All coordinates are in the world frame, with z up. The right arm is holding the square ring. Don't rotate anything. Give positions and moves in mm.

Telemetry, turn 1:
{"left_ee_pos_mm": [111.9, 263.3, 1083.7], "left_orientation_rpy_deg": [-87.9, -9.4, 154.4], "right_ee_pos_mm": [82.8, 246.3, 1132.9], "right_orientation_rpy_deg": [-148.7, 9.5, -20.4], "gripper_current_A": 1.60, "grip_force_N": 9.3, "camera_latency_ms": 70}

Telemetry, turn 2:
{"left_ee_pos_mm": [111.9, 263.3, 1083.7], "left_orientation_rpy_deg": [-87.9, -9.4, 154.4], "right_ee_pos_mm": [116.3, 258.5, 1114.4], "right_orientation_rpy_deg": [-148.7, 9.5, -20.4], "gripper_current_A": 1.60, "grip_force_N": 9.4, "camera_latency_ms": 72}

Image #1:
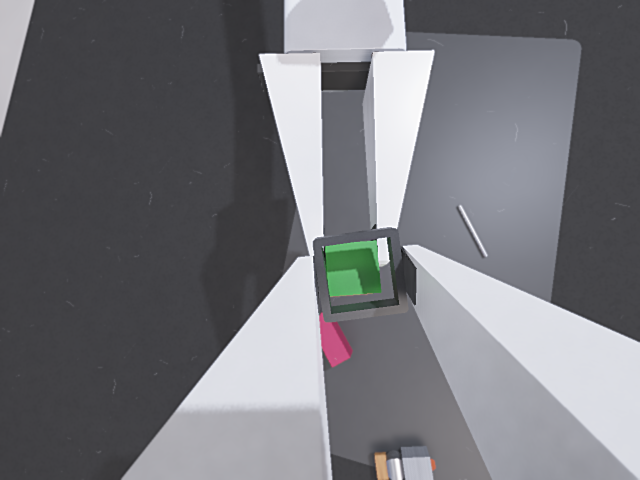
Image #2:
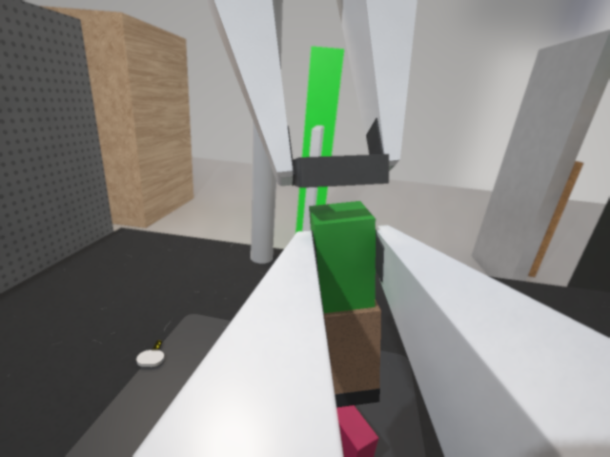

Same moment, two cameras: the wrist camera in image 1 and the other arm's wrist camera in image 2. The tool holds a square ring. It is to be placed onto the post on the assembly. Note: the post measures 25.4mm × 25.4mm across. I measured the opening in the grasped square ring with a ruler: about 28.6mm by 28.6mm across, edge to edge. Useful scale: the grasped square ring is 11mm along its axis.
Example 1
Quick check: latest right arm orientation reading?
[-148.7, 9.5, -20.4]

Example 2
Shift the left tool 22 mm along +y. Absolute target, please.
[111.9, 285.3, 1083.7]
